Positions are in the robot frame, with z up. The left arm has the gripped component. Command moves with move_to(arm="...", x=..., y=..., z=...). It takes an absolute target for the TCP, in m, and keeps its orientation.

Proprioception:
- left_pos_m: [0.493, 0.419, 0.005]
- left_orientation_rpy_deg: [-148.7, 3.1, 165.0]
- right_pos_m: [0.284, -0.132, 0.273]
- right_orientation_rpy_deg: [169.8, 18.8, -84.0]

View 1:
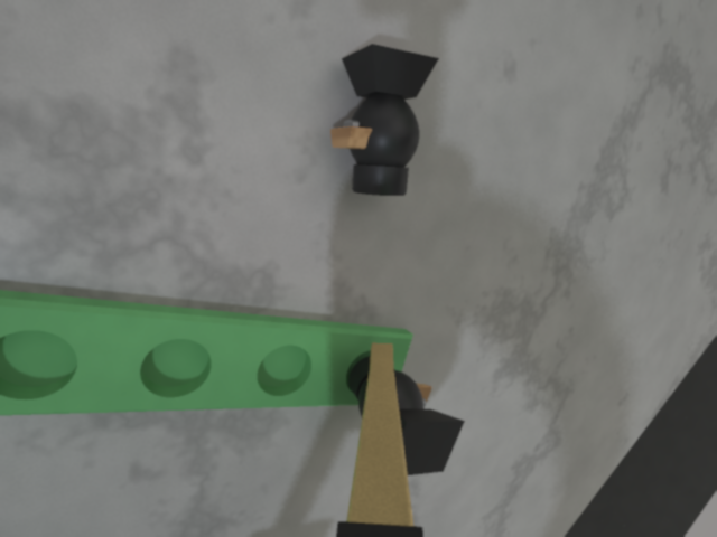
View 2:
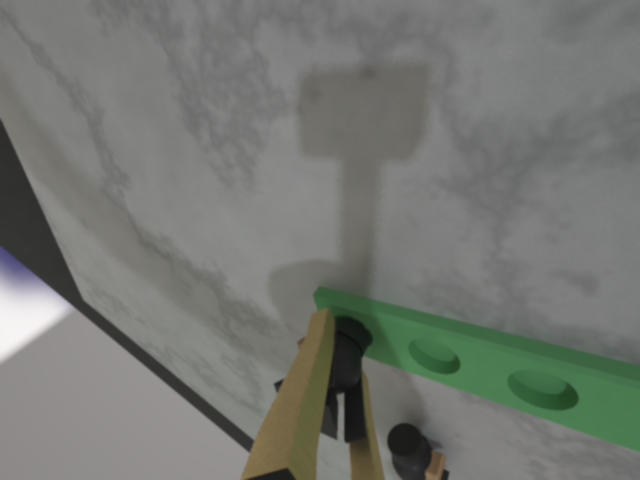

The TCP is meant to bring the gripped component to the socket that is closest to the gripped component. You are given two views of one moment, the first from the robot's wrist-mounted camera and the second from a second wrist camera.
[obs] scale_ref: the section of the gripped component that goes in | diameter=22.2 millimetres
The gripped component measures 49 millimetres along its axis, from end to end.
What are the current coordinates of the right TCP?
[0.284, -0.132, 0.273]
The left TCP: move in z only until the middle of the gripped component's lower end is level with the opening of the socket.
move_to(arm="left", x=0.493, y=0.419, z=0.004)
